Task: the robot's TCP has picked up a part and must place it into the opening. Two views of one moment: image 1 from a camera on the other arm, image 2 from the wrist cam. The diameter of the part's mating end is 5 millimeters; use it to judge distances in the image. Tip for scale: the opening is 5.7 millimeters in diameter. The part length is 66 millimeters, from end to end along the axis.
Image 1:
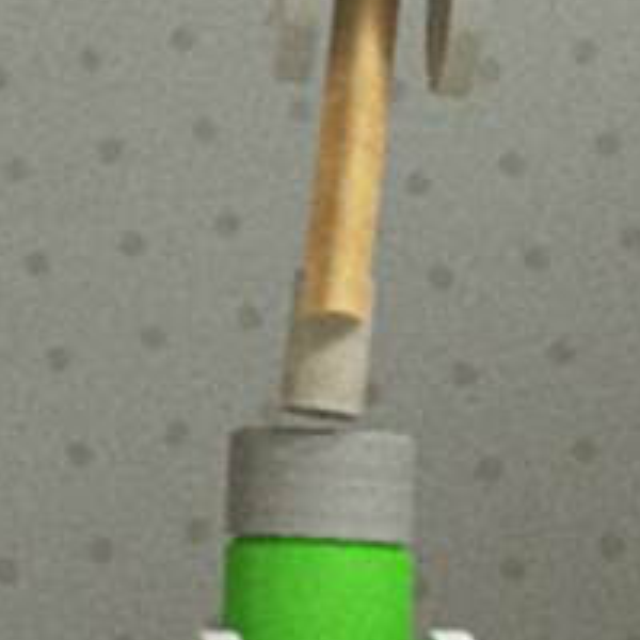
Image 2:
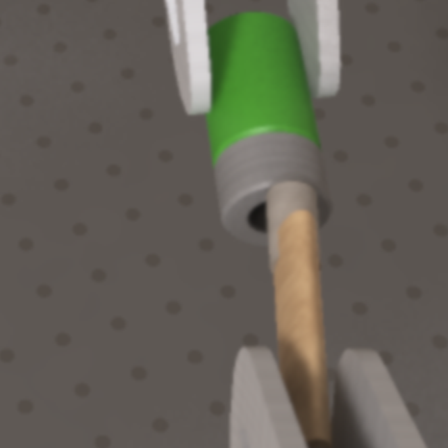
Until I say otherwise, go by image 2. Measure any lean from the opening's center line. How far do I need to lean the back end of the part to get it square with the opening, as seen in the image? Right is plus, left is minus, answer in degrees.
5.4°
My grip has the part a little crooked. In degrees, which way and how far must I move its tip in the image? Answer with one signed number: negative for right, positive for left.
5.4°
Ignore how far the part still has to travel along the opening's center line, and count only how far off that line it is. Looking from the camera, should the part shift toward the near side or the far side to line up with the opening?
Far side
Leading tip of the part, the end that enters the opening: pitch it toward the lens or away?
Away
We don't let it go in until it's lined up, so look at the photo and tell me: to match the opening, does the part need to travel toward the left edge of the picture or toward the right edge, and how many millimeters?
Toward the left edge, 1.7 mm
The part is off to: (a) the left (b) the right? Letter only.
b
